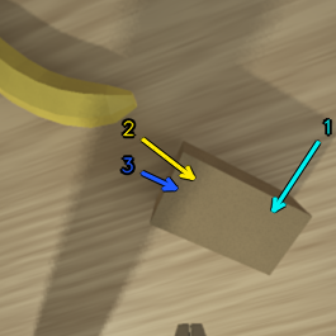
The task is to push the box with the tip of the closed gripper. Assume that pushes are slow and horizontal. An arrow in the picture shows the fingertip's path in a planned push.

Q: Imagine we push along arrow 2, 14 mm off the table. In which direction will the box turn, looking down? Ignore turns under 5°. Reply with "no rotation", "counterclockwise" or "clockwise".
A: no rotation
